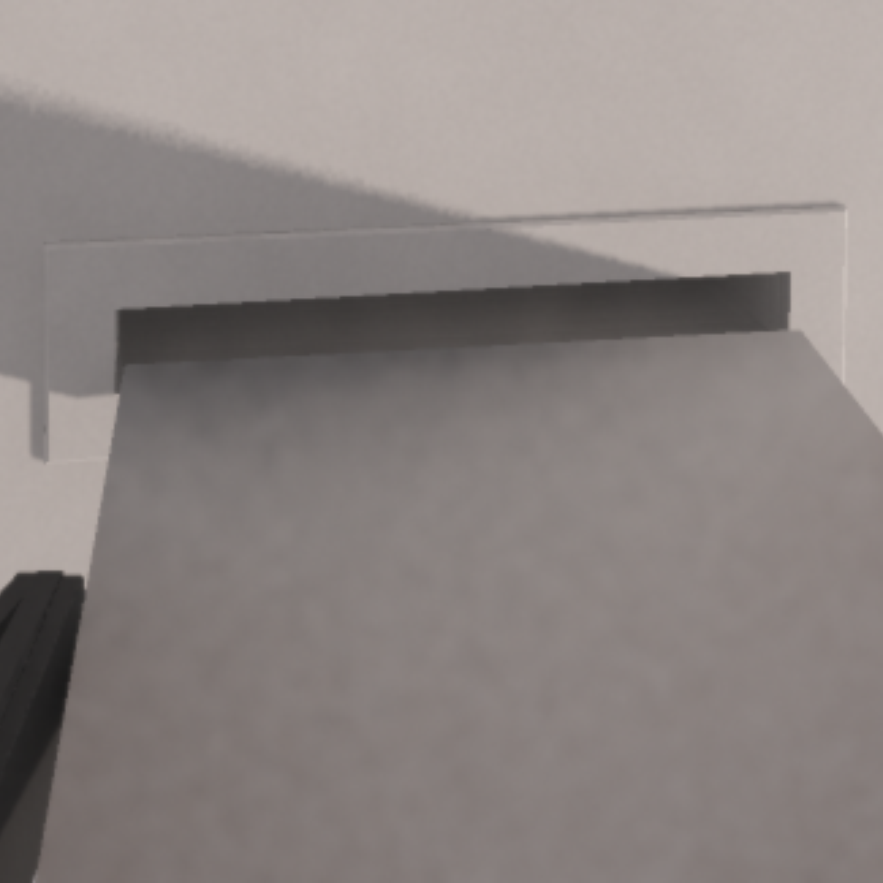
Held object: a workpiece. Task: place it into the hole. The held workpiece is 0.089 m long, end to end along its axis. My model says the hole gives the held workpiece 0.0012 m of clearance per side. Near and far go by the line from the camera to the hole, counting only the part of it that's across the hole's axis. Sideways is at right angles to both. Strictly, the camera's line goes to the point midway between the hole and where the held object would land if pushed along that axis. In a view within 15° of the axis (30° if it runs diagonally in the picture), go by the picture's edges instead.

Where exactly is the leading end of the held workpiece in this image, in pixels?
(474, 373)
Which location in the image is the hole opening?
(468, 329)
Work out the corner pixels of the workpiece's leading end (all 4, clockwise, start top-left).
(124, 364), (799, 328), (797, 382), (125, 422)
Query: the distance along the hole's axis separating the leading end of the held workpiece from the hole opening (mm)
4.6
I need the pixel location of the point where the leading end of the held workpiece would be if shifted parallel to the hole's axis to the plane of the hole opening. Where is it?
(465, 358)
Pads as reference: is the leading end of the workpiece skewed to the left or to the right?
left
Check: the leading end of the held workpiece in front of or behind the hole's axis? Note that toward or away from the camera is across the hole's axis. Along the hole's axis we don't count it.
behind
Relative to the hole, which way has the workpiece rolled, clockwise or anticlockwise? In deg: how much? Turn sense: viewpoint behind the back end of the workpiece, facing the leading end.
0.4° anticlockwise
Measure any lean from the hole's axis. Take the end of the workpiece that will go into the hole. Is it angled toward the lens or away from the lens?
Toward the lens
